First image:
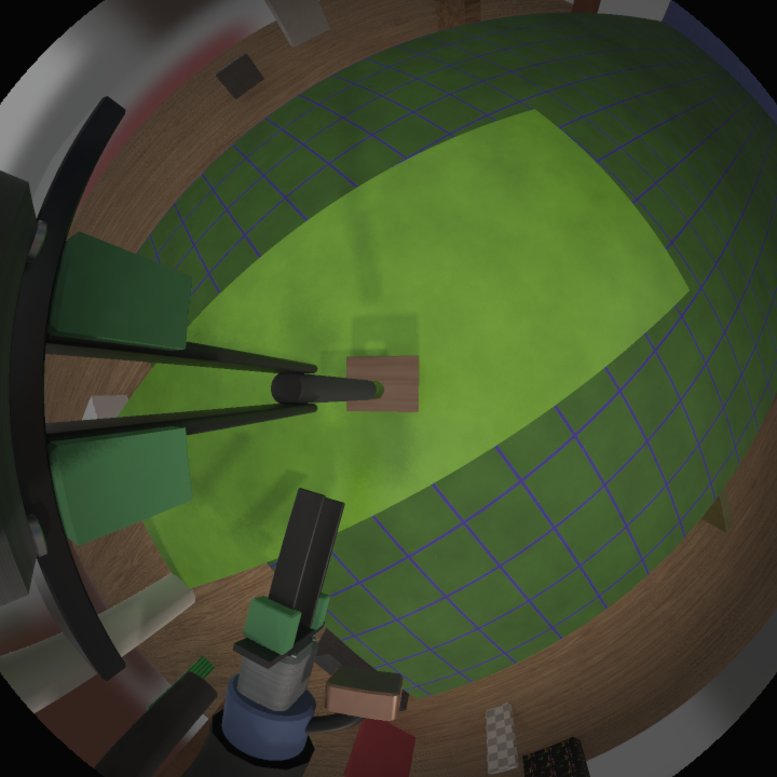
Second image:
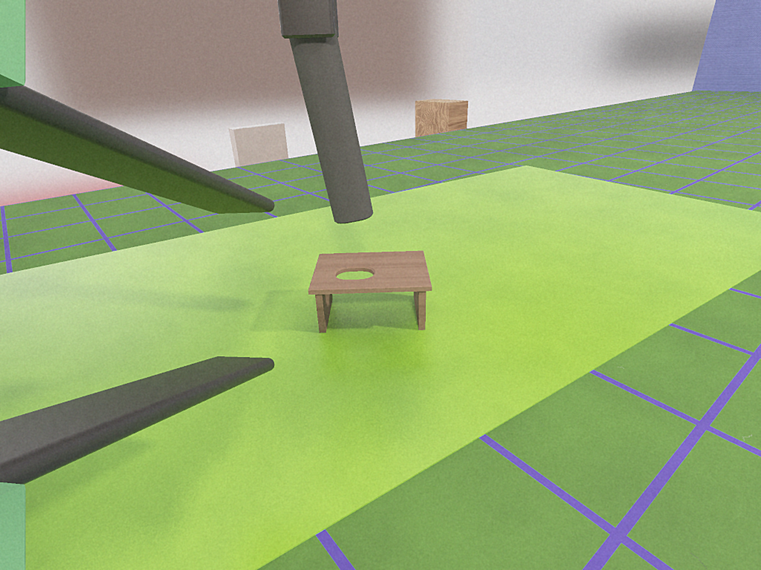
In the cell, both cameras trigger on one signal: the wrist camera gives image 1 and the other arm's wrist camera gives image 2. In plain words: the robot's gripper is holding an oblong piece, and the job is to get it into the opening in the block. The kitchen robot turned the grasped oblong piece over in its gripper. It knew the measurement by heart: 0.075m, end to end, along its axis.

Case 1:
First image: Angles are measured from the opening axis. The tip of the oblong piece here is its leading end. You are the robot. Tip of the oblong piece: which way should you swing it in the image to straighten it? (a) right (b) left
b
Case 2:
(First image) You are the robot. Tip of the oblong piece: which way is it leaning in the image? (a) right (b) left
a
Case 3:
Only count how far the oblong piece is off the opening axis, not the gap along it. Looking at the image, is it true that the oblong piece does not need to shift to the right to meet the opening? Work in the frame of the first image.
Yes
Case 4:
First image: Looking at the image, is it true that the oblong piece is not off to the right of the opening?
No
